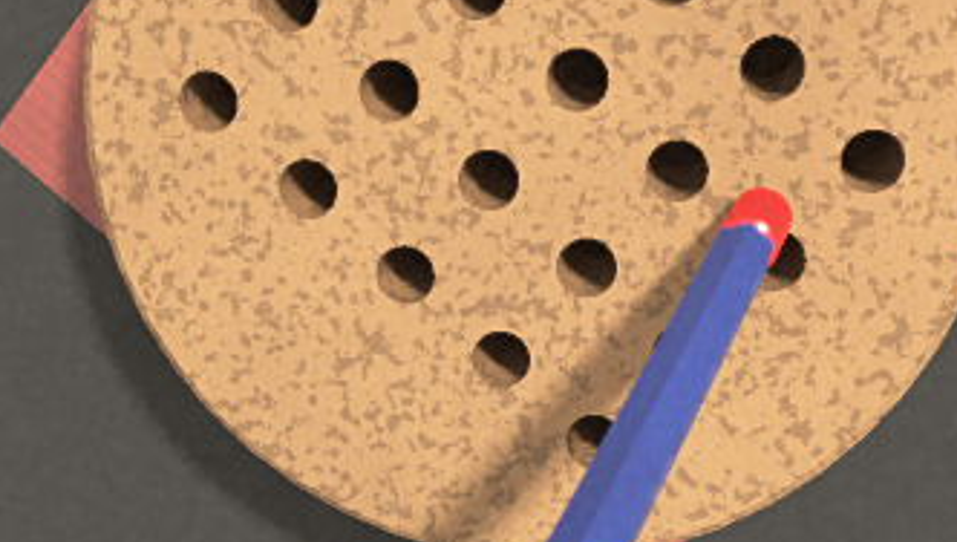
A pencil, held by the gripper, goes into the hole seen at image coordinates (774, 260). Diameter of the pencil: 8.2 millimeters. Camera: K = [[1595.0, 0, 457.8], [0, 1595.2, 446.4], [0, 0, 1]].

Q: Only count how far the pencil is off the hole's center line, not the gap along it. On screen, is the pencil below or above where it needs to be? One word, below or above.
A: above
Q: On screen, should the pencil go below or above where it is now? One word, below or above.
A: below
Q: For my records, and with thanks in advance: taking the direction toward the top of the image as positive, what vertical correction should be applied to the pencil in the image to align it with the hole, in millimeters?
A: -7.1 mm
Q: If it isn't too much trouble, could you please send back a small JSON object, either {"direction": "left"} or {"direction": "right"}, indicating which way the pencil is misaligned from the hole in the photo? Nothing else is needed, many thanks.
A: {"direction": "left"}
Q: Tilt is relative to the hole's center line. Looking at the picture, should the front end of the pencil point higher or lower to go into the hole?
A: lower
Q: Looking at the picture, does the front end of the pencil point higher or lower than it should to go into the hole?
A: higher
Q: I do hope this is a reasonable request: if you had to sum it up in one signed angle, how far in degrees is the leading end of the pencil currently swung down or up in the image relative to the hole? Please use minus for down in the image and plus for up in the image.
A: +14.4°
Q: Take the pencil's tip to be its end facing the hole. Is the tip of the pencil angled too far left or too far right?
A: Too far right
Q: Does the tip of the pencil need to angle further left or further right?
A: Further left
